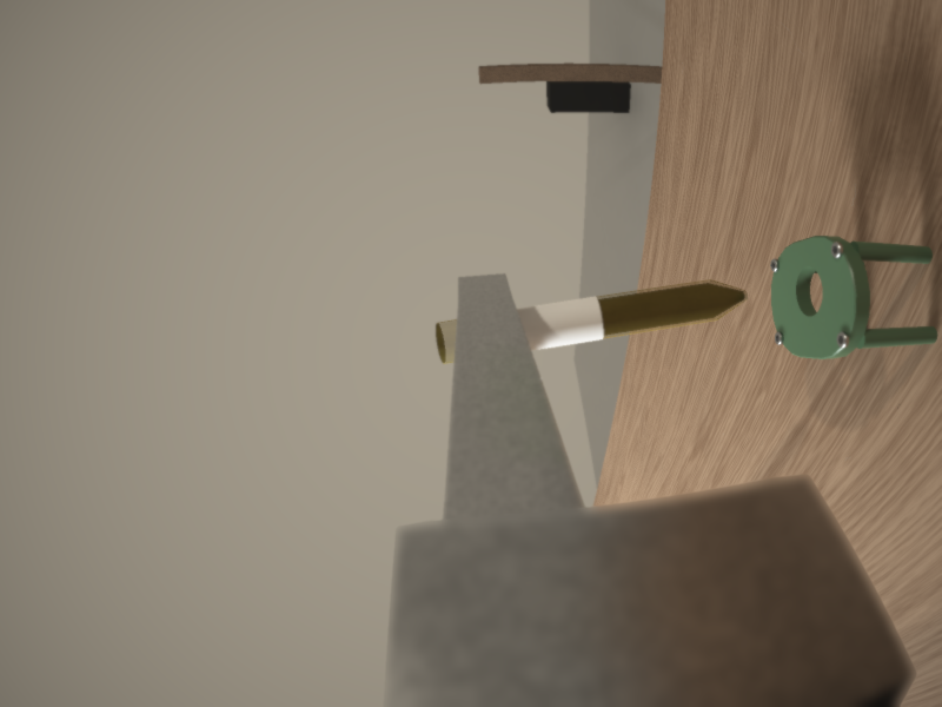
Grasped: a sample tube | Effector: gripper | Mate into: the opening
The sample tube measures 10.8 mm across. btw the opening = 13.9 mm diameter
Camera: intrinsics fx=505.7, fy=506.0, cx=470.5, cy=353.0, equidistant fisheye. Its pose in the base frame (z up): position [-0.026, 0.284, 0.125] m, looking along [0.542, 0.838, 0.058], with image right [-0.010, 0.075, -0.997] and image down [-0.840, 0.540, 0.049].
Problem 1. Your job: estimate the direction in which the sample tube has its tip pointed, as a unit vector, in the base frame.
[0.05, -0.12, -0.99]

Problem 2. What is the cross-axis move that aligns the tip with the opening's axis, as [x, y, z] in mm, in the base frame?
[1.4, 0.6, 0.0]

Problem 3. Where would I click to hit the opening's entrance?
[808, 291]

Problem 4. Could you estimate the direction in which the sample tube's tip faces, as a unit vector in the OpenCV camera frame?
[0.98, -0.16, -0.13]

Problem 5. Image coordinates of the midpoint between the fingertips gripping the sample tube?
[485, 326]

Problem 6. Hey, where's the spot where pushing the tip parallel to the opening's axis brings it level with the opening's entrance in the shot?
[811, 294]

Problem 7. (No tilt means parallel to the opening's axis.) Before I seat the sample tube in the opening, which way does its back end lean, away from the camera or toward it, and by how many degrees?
Away from the camera, by 4 degrees.

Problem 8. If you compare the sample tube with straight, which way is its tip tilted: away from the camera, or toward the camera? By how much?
Toward the camera, 4 degrees

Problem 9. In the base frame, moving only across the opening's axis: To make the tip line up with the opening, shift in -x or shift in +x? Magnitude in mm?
+x, 1 mm

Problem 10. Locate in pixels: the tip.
[745, 295]

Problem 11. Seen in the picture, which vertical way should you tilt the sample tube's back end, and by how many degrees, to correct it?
Up, 7°

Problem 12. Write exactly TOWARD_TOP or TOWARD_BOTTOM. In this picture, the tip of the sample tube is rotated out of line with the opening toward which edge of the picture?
TOWARD_TOP

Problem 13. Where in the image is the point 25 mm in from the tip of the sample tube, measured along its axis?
[658, 308]

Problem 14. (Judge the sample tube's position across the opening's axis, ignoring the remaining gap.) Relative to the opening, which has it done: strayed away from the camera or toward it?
toward

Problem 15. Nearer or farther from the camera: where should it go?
farther

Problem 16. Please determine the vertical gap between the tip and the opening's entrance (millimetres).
22 mm
